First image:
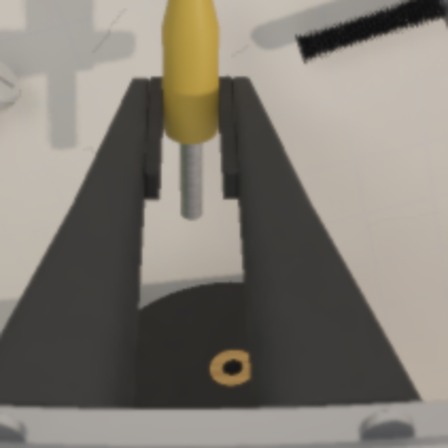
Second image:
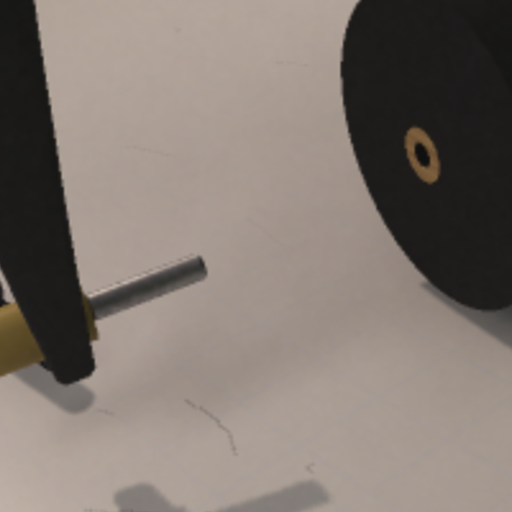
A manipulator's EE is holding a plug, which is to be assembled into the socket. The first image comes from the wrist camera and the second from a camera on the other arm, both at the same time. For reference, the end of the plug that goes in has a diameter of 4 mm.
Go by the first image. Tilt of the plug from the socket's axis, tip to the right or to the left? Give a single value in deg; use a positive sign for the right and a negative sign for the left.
-8

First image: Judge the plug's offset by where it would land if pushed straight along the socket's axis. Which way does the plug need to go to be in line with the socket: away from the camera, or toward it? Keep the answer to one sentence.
It needs to go toward the camera.

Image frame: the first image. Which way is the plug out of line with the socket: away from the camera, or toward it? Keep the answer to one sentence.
It is out of line away from the camera.

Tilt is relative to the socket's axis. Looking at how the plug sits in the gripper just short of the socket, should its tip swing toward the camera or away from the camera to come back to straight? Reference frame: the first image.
Its tip should swing 2° away from the camera.

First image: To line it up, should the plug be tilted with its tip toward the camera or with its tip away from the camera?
Tilt it 2° with its tip away from the camera.
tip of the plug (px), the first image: (191, 215)
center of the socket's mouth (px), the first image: (232, 367)
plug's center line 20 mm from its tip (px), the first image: (191, 119)
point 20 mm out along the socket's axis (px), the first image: (221, 302)
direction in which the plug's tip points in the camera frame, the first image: [0.01, 0.86, 0.50]
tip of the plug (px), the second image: (203, 265)
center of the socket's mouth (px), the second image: (422, 155)
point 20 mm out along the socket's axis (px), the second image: (314, 197)
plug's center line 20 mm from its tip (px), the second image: (74, 313)
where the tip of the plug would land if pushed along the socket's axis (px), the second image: (433, 172)
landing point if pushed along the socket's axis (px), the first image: (219, 361)

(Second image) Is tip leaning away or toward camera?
toward

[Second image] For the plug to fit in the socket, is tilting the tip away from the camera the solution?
Yes

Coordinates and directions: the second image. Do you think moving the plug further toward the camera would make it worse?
Yes

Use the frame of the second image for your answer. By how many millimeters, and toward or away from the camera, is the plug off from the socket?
1.3 mm toward the camera.
